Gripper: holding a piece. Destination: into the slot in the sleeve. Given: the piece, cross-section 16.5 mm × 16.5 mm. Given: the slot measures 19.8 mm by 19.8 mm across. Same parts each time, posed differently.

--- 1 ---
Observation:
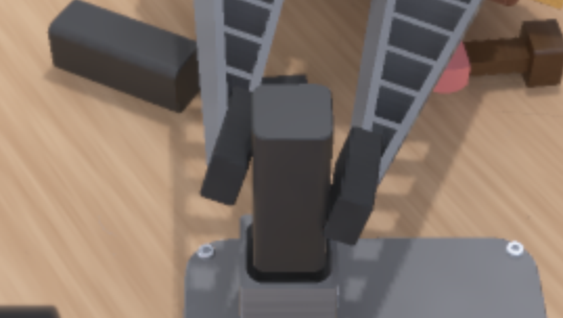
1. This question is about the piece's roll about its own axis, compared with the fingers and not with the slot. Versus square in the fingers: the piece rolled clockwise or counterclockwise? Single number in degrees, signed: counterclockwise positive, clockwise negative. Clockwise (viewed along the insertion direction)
11

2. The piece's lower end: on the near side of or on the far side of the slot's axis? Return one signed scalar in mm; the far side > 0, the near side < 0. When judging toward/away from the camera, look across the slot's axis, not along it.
-0.1

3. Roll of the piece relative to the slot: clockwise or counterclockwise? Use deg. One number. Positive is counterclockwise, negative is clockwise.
0
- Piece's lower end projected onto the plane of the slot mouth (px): (288,250)
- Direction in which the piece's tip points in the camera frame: [-0.01, 0.61, 0.79]

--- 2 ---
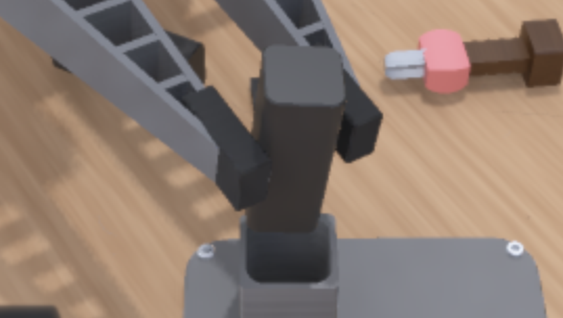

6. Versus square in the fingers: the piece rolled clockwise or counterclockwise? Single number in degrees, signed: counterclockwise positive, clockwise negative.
-29

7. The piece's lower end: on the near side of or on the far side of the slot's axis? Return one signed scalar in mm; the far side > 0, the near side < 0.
5.3

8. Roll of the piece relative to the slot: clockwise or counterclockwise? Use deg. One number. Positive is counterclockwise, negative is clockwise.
2
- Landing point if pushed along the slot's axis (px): (279,233)
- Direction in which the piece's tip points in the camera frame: [-0.11, 0.55, 0.83]

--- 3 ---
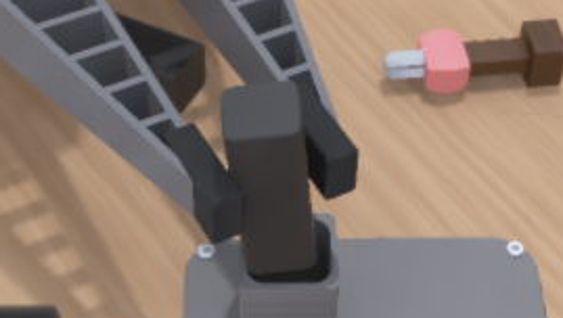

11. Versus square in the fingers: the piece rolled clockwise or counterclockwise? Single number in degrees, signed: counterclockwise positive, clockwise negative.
-25

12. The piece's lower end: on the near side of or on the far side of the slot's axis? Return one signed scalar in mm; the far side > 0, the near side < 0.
-0.1

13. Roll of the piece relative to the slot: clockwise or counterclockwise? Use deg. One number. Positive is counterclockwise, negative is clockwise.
2
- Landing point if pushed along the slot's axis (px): (279,250)
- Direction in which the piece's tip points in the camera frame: [0.10, 0.62, 0.78]

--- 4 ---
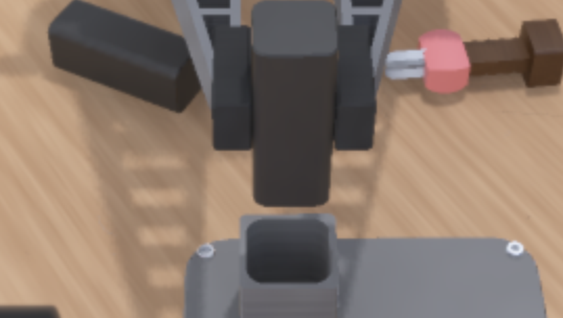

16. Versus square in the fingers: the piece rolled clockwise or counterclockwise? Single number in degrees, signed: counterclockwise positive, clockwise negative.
0

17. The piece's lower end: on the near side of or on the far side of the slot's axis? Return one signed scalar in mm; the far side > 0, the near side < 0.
0.0

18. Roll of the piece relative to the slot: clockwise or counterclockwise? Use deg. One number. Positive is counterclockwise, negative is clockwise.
0
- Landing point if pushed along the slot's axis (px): (288,250)
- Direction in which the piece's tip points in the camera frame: [-0.01, 0.61, 0.79]

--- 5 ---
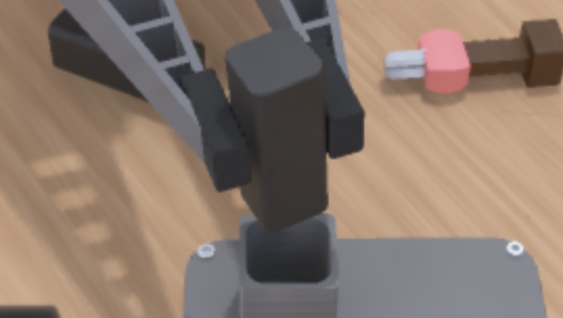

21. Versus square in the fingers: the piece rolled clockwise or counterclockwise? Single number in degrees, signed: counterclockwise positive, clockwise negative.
8

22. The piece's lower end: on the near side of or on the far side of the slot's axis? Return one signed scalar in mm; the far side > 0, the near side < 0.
6.5

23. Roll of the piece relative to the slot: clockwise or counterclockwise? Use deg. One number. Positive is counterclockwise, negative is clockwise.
26
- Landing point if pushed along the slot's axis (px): (283,229)
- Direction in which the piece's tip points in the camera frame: [0.06, 0.60, 0.80]

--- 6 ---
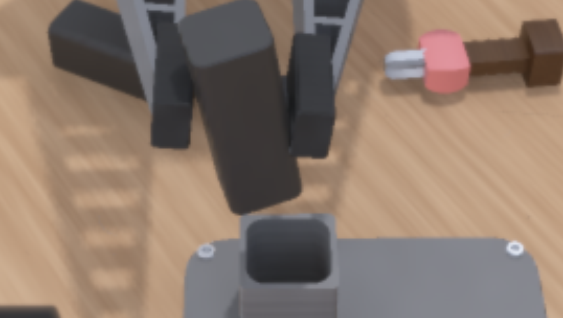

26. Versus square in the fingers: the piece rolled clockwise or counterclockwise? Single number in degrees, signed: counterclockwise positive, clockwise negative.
15

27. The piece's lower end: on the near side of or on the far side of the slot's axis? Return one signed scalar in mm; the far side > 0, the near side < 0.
-0.4

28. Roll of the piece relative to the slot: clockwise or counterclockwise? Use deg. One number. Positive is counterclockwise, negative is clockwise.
15
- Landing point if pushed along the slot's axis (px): (259,251)
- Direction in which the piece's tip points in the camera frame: [0.15, 0.60, 0.78]

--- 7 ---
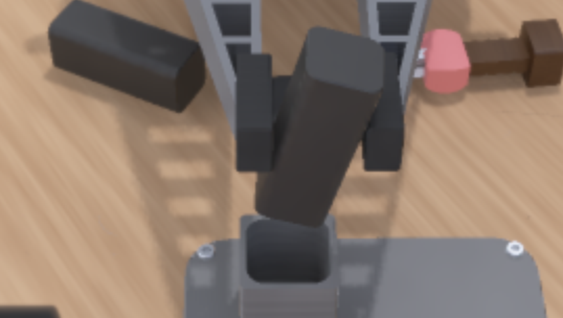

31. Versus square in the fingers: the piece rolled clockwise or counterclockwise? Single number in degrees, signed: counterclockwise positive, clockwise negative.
-4

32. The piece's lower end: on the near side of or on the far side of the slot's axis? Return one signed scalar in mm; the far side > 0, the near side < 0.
5.7

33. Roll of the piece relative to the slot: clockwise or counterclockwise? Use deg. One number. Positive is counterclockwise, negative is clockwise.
-4
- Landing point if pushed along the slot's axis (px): (289,231)
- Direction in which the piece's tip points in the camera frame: [-0.26, 0.59, 0.77]

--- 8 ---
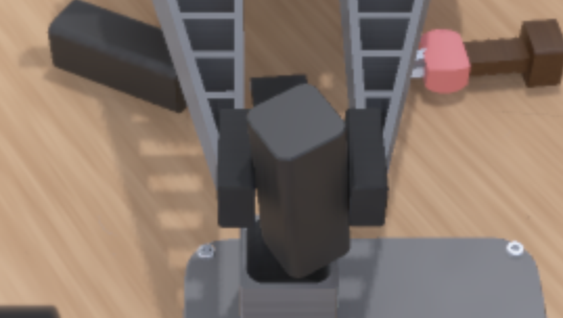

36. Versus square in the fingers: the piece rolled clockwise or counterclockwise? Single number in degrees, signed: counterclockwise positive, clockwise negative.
29

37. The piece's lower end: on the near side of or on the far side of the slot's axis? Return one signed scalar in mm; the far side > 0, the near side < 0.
0.6

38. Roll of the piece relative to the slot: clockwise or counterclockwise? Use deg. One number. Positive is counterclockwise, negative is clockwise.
29
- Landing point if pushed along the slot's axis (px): (306,249)
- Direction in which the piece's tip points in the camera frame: [0.07, 0.53, 0.84]
